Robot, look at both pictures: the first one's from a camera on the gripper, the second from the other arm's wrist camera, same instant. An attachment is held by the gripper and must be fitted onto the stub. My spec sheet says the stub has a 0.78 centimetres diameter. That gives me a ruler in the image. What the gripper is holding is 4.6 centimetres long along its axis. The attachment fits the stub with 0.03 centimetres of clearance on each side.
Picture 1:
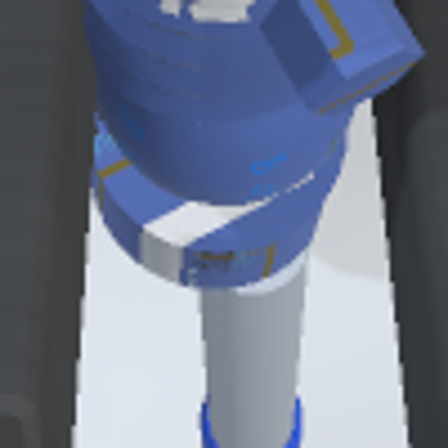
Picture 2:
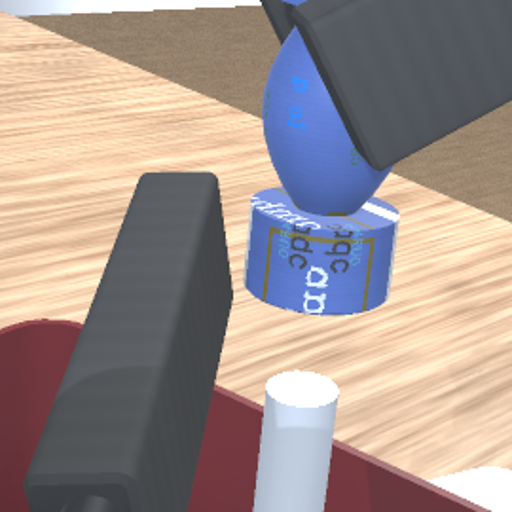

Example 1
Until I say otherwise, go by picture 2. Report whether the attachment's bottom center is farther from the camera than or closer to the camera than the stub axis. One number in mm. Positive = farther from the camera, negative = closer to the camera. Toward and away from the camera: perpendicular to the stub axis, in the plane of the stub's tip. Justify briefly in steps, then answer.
Picture 2: bottom at (316, 288), stub at (302, 388)
Picture 1: bottom at (213, 170), stub at (252, 236)
Let g be the gap along the axis, d the offset away from picture 2's camera, and s the offset to the right in picture 2
s ≈ 0.3 mm
In picture 2 it looks 10.1 mm out along the axis: 0.88 g + 0.48 d = 10.1
In picture 1 it looks -2.4 mm across the axis (right is positive): 0.97 d - 0.26 s = -2.4
Solving: g = 12.8 mm, d = -2.4 mm
Answer: -2.4
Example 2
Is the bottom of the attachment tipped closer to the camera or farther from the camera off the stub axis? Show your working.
If it were straight, the attachment would be seen about 66° from end-on
It's seen about 69° from end-on
Its top leans 69 - 66 = 3° farther from the camera, so its bottom points closer to the camera
Answer: Closer
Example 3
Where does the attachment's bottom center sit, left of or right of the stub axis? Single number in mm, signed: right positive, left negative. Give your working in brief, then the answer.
Bottom at (316, 288), stub at (302, 388)
Gap along the axis ≈ 12.9 mm
Pushed straight on, it lands at (303, 400)
Its miss has a component of 2.4 px right
Scale that way ≈ 9.41 px/mm
Offset = 2.4 / 9.41 = 0.3 mm
Answer: +0.3
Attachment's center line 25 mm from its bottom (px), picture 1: (233, 22)
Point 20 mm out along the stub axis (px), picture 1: (252, 139)
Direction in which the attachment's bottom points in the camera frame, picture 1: [-0.05, 0.45, 0.89]
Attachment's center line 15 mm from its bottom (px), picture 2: (332, 147)
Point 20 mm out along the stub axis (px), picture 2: (322, 215)
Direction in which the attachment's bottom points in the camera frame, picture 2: [-0.13, 0.96, 0.23]
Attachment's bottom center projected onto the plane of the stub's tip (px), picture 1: (216, 231)
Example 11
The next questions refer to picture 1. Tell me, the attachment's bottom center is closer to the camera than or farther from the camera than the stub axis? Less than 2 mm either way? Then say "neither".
neither
